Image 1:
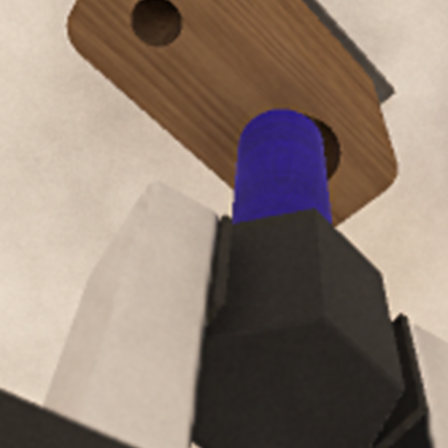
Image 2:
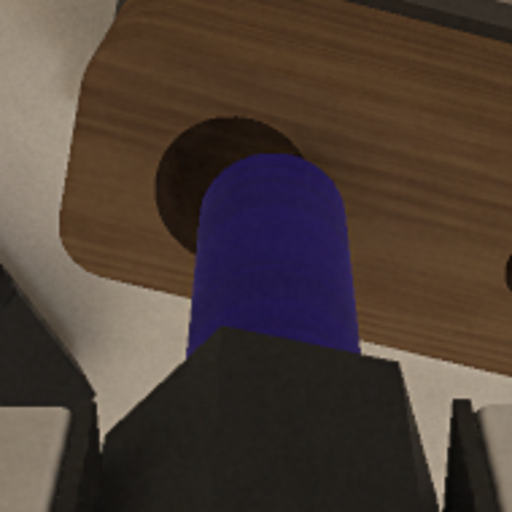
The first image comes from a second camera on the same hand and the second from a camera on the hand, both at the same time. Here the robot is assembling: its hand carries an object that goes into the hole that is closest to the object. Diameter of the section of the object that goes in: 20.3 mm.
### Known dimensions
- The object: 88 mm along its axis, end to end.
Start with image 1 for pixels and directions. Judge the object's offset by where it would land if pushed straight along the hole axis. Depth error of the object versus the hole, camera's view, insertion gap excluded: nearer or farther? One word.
nearer

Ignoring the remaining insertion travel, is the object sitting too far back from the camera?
No.

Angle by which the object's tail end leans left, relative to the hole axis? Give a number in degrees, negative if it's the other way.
1.4

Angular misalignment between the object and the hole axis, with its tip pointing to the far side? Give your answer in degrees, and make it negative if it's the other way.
4.0

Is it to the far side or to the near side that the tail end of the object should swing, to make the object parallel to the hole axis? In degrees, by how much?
Far side, 4.0 degrees
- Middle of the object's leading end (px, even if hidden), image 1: (280, 145)
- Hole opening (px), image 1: (295, 155)
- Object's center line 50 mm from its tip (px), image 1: (281, 261)
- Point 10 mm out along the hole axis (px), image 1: (297, 177)
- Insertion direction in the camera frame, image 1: [-0.02, -0.63, 0.78]
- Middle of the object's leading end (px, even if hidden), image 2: (272, 215)
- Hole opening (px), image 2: (233, 193)
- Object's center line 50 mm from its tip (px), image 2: (273, 417)
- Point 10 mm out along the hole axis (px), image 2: (227, 222)
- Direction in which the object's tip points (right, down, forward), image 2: [0.01, -0.57, 0.82]
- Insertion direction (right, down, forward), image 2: [0.08, -0.54, 0.84]
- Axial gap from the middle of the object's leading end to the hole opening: 3 mm
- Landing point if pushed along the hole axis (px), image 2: (273, 206)
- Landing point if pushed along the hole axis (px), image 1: (280, 139)

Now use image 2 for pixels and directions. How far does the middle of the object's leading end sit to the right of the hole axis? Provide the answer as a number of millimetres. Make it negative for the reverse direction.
6
